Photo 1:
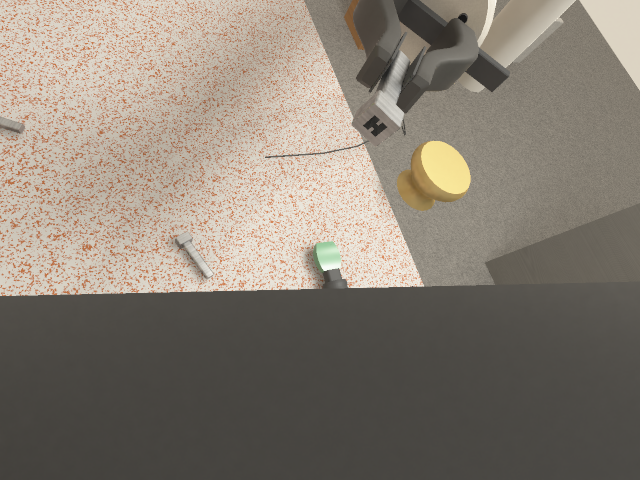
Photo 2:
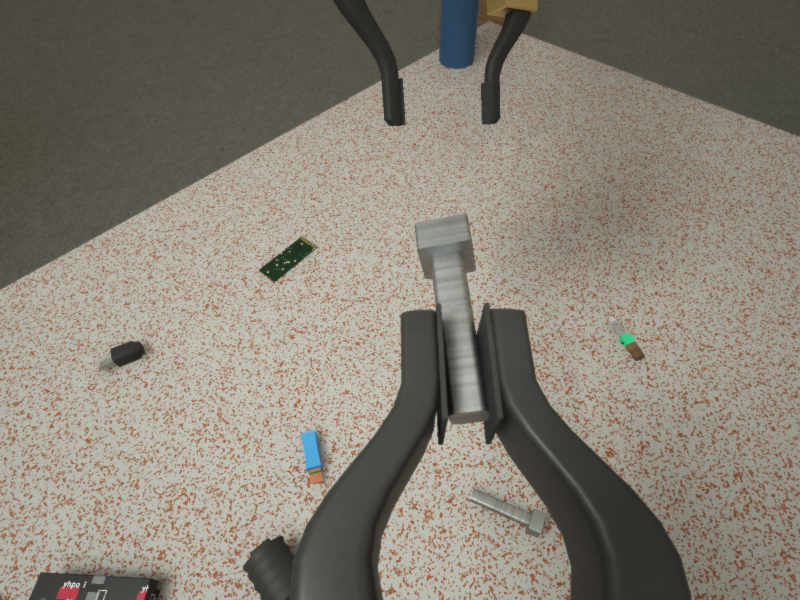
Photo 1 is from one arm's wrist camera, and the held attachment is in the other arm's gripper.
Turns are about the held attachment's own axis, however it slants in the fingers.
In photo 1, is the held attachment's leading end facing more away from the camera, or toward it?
toward
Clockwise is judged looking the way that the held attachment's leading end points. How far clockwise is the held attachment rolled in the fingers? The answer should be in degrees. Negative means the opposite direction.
-11
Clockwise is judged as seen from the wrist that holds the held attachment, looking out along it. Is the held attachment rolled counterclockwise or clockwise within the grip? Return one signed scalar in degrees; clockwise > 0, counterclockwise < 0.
-11
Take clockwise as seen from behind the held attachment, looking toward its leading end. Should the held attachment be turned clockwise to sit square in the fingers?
yes
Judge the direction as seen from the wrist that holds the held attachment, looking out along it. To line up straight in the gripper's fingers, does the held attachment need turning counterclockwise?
no
